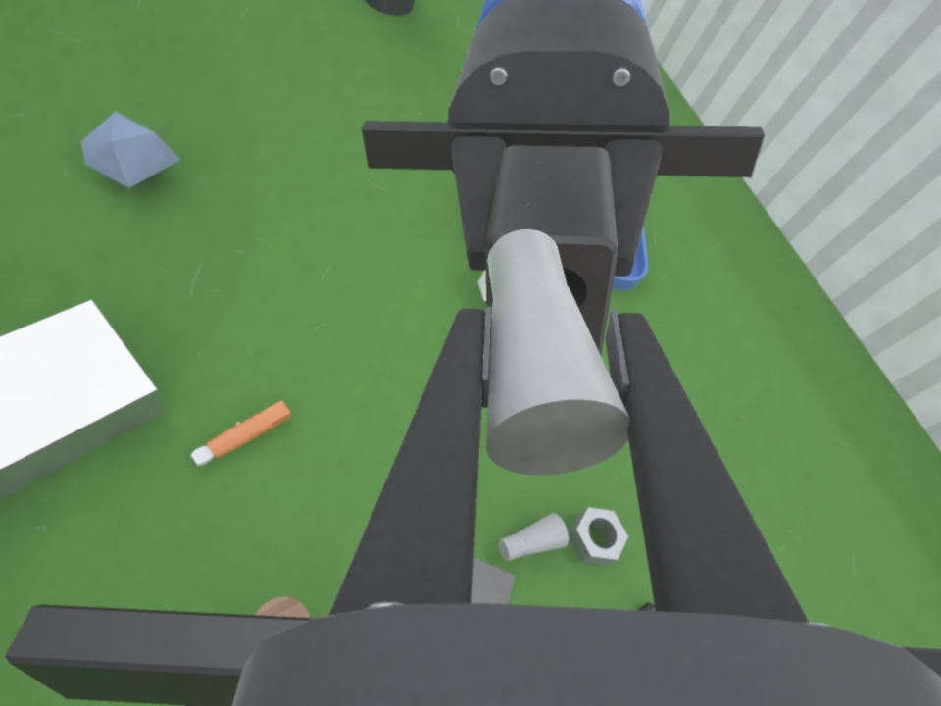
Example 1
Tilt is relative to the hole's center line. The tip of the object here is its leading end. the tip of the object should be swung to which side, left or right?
right

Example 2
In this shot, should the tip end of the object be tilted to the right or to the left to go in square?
It should be tilted to the right.

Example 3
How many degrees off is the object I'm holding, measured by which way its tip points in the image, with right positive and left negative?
-11.3°

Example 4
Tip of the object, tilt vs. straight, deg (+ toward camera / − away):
6.7°

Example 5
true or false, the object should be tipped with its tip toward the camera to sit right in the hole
false

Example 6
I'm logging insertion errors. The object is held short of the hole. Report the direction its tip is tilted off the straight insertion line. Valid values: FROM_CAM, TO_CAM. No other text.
TO_CAM

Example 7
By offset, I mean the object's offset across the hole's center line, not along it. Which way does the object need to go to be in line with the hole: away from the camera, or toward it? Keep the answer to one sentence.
It needs to go away from the camera.

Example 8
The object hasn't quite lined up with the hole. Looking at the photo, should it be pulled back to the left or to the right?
It should be pulled back to the right.
